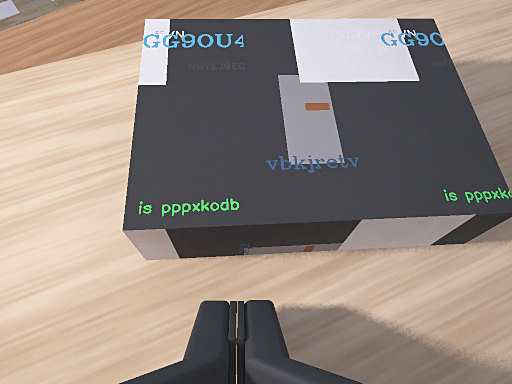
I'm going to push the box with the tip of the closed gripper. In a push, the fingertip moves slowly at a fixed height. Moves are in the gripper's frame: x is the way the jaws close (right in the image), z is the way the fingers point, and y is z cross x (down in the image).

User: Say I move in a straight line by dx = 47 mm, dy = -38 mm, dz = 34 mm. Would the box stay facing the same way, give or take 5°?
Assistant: No.
